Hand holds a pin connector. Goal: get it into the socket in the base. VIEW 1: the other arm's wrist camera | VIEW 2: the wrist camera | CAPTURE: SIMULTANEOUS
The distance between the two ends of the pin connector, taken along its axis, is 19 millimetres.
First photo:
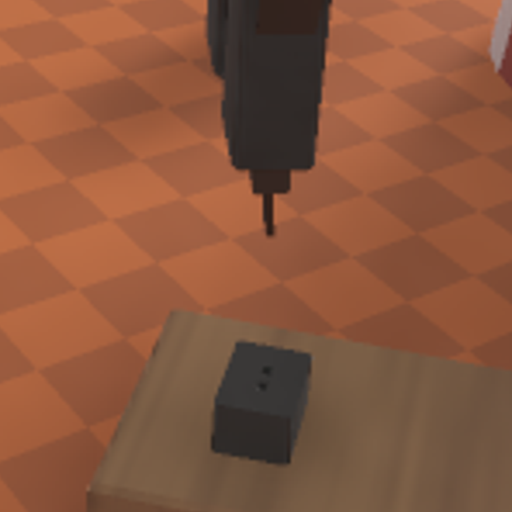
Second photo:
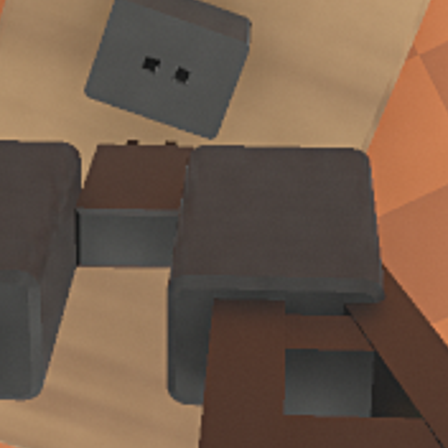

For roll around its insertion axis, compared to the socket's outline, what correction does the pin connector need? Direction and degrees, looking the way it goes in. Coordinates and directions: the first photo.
Clockwise 19.0°
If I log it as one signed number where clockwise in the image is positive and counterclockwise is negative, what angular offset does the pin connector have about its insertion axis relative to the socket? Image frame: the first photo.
-19.0°
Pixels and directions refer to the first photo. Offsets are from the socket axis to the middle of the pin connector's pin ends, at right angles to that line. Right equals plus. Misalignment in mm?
-1 mm
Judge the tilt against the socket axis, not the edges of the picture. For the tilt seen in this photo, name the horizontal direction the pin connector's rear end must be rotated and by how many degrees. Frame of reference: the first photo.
Right, 4.6°
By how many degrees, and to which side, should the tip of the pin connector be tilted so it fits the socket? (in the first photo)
4.6° to the left
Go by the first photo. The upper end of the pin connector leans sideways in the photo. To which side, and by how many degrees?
Left, 4.6°
